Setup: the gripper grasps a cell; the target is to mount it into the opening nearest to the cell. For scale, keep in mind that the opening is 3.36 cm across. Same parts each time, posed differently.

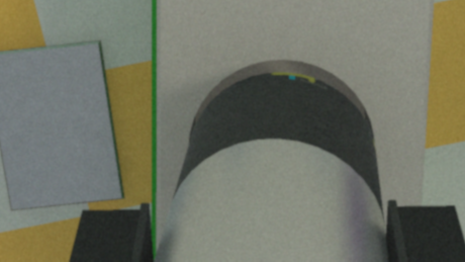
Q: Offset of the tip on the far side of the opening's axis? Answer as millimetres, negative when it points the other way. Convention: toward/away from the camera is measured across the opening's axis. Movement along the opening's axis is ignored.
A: 0
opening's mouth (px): (281, 149)
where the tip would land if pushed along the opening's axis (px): (281, 150)

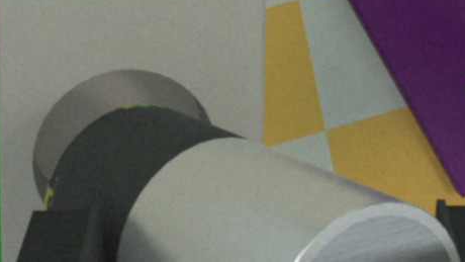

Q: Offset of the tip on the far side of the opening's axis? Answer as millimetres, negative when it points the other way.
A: 3
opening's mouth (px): (126, 158)
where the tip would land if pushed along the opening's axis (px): (125, 172)

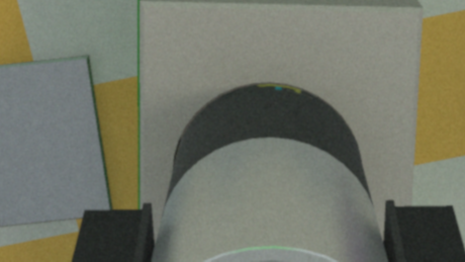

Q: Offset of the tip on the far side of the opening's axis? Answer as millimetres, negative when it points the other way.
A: 0
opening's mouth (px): (267, 173)
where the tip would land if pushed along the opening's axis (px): (268, 172)

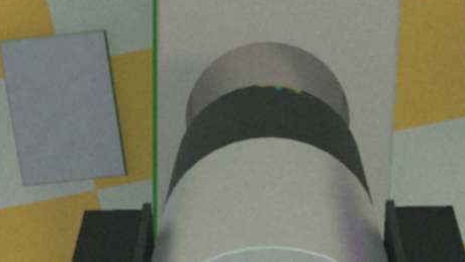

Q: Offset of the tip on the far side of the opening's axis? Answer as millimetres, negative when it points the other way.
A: 0
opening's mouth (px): (267, 121)
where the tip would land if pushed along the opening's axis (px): (267, 121)

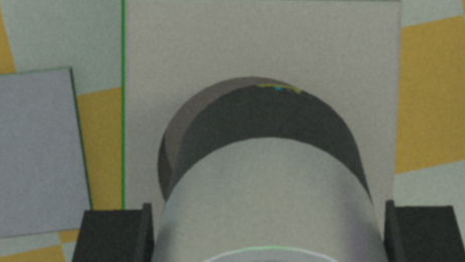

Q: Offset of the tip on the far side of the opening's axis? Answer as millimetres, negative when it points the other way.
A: 0
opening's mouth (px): (251, 167)
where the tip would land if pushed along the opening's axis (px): (267, 167)

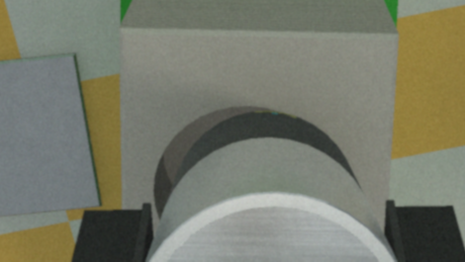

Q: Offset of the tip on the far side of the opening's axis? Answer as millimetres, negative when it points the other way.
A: 0
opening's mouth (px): (246, 192)
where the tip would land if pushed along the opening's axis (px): (264, 193)

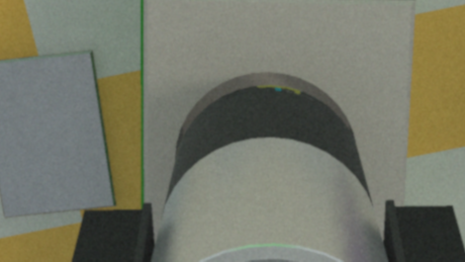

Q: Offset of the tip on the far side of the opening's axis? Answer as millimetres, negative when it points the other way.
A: 0
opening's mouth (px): (266, 159)
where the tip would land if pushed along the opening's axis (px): (267, 159)
